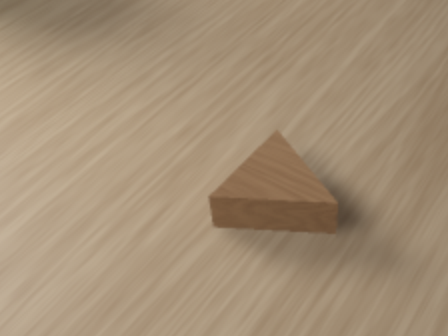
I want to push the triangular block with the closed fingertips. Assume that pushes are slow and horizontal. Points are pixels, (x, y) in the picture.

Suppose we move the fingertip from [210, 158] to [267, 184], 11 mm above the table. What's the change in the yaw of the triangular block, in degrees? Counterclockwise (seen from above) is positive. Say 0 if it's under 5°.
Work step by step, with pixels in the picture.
In the picture, it goes mostly right.
The center of mass is at [275, 190].
The push's line passes through the center of mass.
Pushing right, through the center of mass, slides it with almost no turn.
Answer: 0
